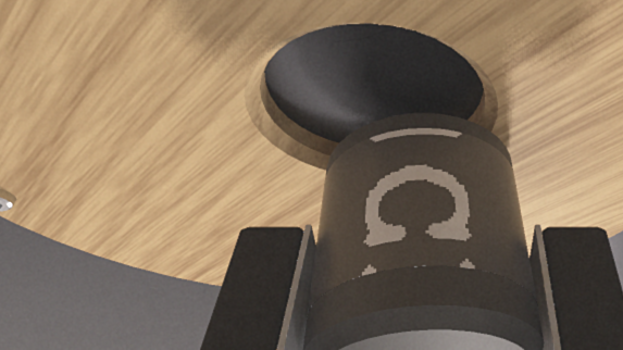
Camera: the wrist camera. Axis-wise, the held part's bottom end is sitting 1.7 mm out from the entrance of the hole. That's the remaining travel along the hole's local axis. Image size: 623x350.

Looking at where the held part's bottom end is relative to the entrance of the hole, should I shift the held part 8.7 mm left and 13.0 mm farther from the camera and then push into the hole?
No. That move goes the wrong way. Tilt the held part's rear end 2° left and 5° farther from the camera, pivoting on its leading end. Shift the held part 8.7 mm left and 13.0 mm closer to the camera. Then push it straight in.

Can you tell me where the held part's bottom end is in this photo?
x=420, y=166

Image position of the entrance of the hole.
x=373, y=113

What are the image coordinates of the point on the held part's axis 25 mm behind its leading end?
x=423, y=305

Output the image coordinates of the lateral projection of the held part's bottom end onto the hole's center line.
x=372, y=121

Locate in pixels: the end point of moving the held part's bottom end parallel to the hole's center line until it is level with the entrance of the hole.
x=420, y=158
